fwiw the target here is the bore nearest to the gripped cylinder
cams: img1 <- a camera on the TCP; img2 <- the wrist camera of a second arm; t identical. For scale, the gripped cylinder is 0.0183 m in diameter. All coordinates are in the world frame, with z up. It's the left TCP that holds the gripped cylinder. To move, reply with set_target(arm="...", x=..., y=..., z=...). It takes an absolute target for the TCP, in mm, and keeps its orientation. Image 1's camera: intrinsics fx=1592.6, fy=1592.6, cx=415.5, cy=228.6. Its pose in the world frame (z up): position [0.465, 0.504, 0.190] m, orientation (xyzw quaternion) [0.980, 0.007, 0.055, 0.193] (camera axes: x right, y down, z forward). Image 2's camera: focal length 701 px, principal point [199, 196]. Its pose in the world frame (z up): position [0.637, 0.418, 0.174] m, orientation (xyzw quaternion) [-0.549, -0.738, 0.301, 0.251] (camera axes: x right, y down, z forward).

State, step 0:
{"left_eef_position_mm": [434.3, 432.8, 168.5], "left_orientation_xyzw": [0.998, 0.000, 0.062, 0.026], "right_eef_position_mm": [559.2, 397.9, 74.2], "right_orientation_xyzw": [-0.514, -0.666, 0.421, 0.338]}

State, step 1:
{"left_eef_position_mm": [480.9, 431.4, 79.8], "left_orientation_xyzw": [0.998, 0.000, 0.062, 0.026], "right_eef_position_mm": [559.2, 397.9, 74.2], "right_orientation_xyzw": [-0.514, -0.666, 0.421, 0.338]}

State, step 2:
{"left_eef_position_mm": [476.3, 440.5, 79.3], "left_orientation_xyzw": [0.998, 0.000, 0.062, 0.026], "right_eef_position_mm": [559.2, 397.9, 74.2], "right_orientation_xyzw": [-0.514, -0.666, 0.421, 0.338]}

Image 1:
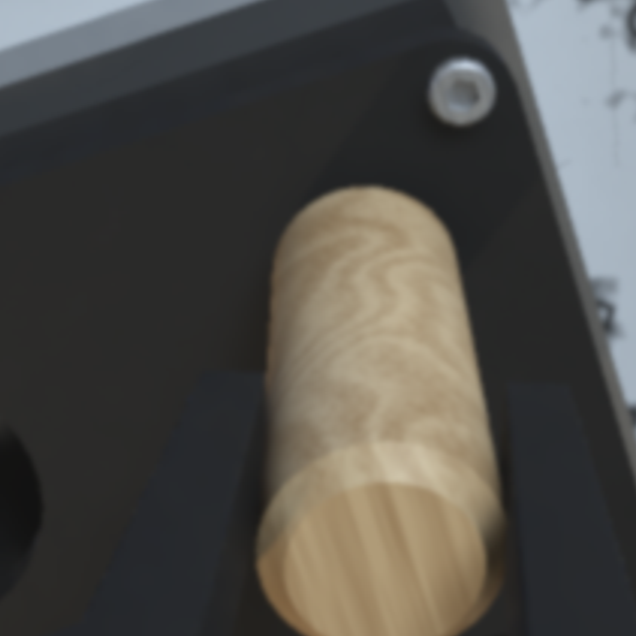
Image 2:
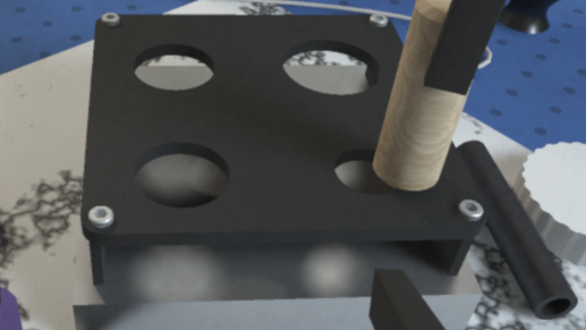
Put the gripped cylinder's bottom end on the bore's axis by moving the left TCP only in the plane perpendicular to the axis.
set_target(arm="left", x=476.8, y=430.8, z=79.3)
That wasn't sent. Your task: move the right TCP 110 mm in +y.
set_target(arm="right", x=559.2, y=507.9, z=74.2)
